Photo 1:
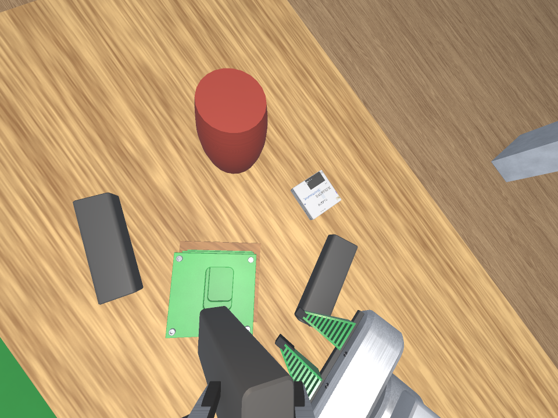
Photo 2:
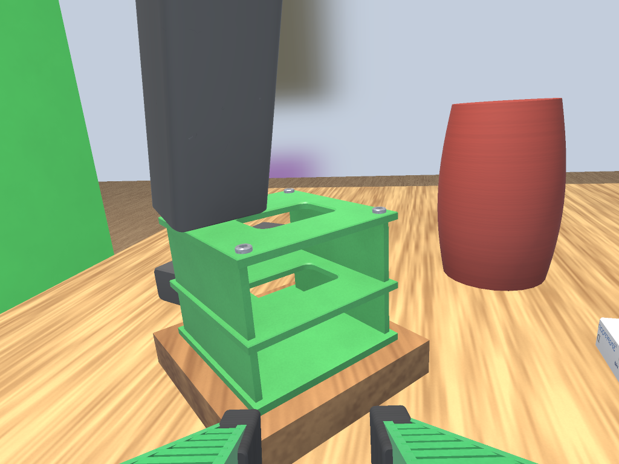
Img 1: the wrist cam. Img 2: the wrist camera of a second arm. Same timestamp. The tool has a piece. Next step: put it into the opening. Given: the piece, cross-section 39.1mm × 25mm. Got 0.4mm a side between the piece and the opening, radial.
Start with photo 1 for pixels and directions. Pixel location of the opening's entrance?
(218, 288)

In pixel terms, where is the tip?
(213, 329)

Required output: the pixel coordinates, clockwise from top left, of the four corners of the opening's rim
(206, 267), (233, 267), (230, 310), (202, 310)

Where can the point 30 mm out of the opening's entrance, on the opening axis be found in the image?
(215, 296)

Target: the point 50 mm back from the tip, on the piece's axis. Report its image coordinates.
(227, 355)

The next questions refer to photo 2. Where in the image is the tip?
(211, 209)

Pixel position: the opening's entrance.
(286, 213)

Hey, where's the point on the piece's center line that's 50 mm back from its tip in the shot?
(211, 75)

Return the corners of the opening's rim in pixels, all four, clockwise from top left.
(232, 218), (304, 201), (339, 209), (262, 229)

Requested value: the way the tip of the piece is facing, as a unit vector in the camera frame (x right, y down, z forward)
[-0.12, 0.85, 0.51]

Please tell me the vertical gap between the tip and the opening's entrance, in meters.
0.009 m

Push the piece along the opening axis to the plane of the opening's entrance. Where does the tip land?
(214, 230)

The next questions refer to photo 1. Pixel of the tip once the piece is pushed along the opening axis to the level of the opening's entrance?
(214, 326)

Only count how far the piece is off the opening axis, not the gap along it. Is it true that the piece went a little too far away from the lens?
Yes

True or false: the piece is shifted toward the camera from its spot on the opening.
False

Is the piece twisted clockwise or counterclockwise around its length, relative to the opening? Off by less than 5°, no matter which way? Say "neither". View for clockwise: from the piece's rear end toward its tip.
neither

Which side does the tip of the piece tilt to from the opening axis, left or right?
left

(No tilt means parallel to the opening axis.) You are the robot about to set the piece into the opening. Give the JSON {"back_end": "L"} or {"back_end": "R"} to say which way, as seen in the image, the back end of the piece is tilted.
{"back_end": "R"}

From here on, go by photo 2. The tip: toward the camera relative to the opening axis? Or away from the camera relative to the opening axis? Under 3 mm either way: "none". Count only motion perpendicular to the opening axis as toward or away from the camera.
toward

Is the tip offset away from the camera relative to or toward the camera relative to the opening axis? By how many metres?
toward, 0.014 m

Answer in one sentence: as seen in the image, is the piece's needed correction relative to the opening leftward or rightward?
Its needed correction is rightward.
